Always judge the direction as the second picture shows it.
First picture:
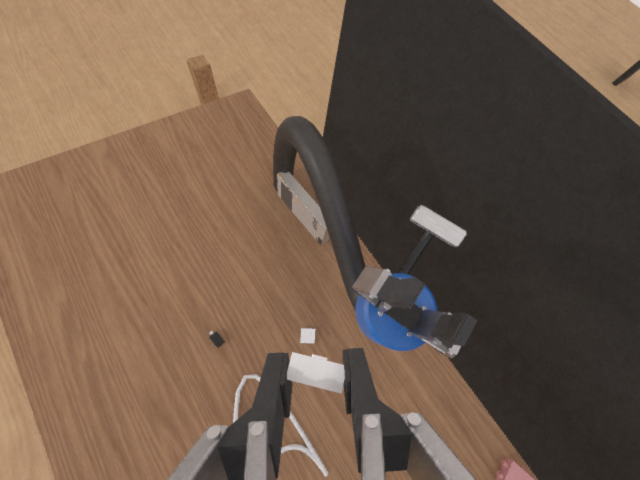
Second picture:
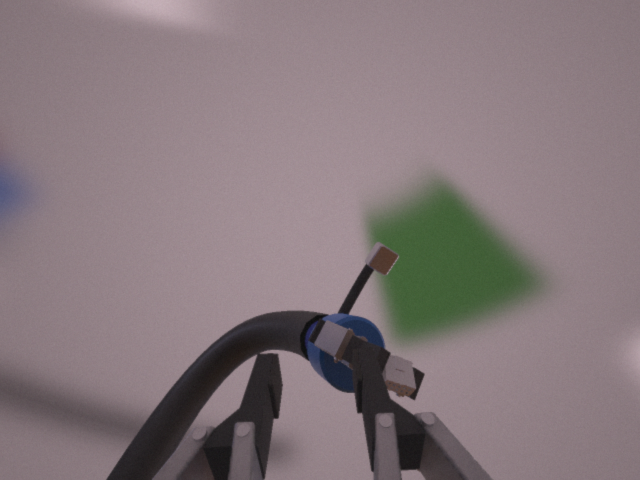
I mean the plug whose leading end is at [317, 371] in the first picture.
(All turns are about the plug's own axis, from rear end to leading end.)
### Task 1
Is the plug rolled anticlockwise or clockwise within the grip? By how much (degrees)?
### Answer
Anticlockwise, 16 degrees
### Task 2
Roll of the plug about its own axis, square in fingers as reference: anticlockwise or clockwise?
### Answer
Anticlockwise
